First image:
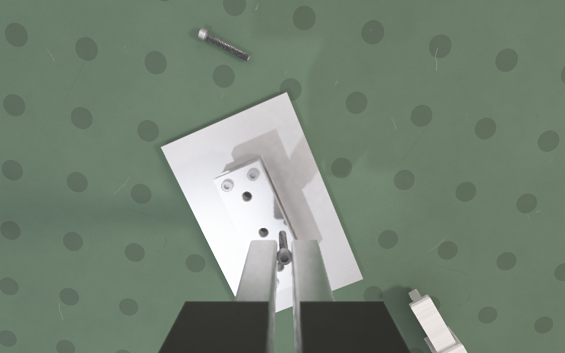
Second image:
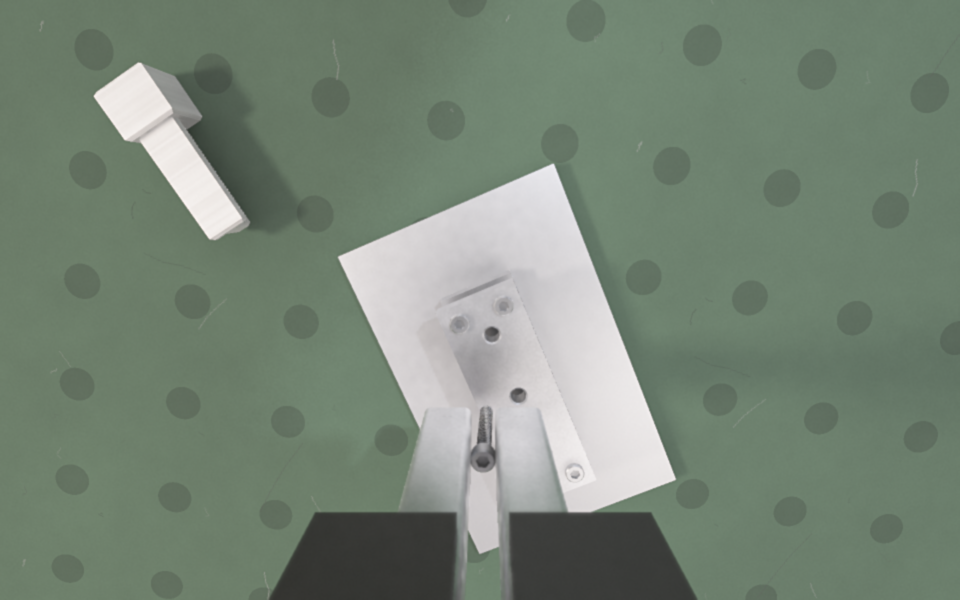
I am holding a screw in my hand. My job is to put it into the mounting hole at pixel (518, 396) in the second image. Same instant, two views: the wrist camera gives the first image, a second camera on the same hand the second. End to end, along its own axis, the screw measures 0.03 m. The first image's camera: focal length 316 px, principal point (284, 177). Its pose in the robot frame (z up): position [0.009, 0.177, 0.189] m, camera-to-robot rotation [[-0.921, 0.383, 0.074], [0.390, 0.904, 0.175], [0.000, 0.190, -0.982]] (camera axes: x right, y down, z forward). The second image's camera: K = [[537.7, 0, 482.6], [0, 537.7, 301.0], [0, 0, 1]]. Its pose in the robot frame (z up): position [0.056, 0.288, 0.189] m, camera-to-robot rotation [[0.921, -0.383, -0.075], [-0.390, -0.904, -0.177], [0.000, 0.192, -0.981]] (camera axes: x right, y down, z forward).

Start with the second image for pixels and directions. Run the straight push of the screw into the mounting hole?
Not yet. Swing the screw's rear end 2 degrees right, pivoting on its tip. Move the screw 0.0101 m right and 0.0011 m closer to the camera. Then push it straight in.
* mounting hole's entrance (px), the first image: (263, 232)
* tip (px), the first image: (282, 233)
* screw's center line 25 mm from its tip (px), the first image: (284, 253)
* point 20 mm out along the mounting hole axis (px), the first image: (260, 248)
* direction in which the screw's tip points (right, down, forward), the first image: [-0.04, -0.17, 0.99]
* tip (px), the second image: (486, 411)
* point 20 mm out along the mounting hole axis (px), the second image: (523, 423)
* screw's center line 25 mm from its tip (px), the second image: (483, 452)
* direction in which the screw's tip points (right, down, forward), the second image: [0.04, -0.21, 0.98]
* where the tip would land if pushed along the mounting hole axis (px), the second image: (486, 402)
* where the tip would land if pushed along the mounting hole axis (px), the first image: (282, 229)
